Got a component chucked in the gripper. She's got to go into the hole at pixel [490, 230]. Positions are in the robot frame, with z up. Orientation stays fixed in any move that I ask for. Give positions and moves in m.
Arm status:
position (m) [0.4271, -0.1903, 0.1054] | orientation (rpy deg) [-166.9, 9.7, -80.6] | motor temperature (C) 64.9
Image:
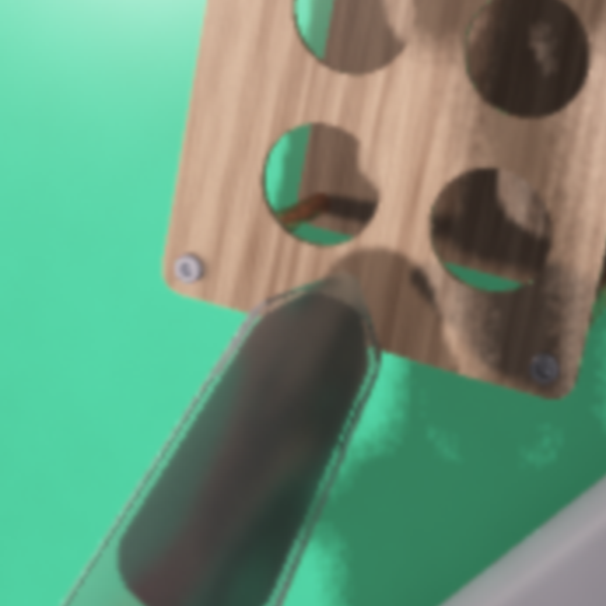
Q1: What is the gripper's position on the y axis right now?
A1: -0.1903 m
